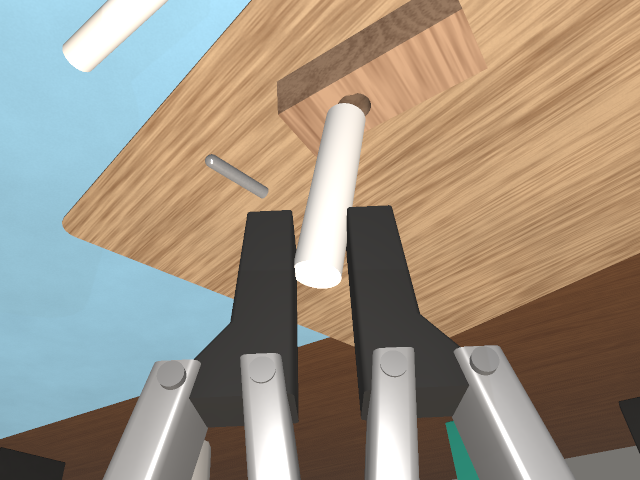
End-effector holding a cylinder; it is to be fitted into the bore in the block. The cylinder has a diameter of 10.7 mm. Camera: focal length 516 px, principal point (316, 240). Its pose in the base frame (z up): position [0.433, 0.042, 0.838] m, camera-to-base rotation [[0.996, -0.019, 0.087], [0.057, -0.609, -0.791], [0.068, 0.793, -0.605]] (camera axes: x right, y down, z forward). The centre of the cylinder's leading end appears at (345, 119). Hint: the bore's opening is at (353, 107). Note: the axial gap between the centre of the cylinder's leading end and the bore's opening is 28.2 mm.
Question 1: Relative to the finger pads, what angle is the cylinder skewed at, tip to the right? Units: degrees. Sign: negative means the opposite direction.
11.0
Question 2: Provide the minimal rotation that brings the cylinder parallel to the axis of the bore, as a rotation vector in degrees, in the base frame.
[-1, 13, 0]
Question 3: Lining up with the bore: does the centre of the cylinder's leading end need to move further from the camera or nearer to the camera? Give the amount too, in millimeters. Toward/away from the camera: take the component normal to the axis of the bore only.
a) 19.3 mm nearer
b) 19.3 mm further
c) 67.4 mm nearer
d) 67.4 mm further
b
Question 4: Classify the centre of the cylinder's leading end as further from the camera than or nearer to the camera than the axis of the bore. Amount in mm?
19.3 mm nearer
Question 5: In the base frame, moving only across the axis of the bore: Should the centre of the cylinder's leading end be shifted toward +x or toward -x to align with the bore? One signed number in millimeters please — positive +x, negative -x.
7.5
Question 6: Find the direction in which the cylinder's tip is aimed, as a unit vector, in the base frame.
[0.22, 0.02, -0.97]
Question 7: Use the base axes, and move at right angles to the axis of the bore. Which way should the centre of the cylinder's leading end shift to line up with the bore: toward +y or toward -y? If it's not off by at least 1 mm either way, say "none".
-y
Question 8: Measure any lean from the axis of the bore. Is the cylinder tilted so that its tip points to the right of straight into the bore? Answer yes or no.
yes
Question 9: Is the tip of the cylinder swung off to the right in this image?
Yes.
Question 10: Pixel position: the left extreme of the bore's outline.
(337, 110)
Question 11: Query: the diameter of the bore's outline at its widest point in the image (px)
34
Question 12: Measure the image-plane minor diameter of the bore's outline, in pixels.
27
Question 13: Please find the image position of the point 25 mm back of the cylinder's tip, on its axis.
(333, 186)
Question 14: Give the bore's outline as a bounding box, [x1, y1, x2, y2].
[337, 93, 370, 120]
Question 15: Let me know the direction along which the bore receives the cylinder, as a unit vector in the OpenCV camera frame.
[-0.07, -0.79, 0.61]
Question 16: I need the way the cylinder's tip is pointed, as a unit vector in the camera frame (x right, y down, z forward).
[0.16, -0.79, 0.59]
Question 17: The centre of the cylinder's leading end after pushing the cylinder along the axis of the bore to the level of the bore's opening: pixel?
(336, 59)
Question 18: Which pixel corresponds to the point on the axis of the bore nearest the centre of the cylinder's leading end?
(364, 167)
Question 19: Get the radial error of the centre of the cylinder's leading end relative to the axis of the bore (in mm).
19.6
